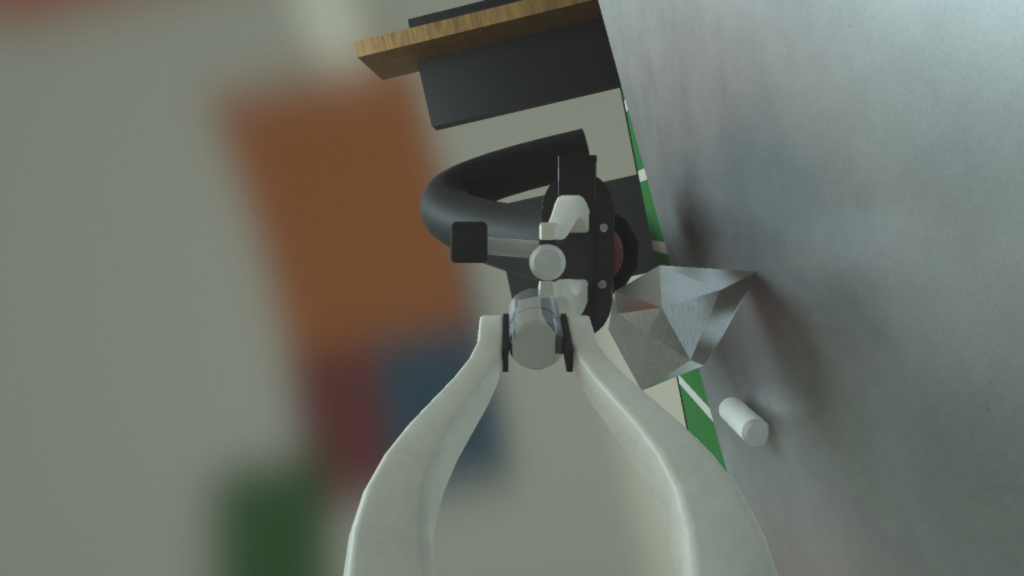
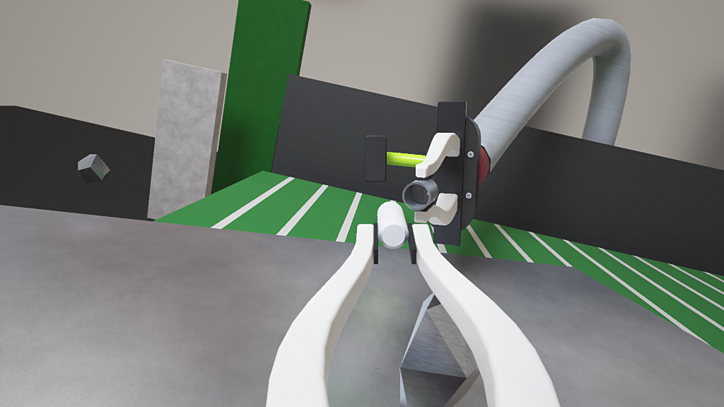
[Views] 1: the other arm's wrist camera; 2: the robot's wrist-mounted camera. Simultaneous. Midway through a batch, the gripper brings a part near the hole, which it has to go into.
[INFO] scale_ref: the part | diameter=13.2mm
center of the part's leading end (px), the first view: (547, 262)
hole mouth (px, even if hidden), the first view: (533, 311)
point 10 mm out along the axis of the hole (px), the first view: (532, 298)
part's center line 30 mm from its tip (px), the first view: (546, 260)
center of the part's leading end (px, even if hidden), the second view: (390, 213)
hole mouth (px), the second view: (416, 196)
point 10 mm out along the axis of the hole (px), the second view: (412, 199)
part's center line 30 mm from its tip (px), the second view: (392, 230)
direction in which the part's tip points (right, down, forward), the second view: [0.03, -0.22, 0.98]
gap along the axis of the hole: 23 mm
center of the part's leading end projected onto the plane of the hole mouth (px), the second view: (401, 205)
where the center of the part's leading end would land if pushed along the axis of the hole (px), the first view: (552, 287)
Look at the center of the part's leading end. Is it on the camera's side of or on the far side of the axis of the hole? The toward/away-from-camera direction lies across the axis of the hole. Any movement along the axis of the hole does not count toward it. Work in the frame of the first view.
camera's side
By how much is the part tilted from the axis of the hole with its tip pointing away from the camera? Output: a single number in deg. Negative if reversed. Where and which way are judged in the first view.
-19
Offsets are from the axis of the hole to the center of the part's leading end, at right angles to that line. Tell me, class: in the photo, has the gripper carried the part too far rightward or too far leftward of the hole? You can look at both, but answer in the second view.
It has carried it too far leftward.
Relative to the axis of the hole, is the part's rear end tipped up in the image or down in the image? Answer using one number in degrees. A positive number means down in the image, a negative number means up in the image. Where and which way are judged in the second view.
+3
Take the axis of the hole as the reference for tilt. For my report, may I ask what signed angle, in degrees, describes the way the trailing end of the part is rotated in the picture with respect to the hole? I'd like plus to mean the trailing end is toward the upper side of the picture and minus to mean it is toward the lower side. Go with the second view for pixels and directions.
-3°
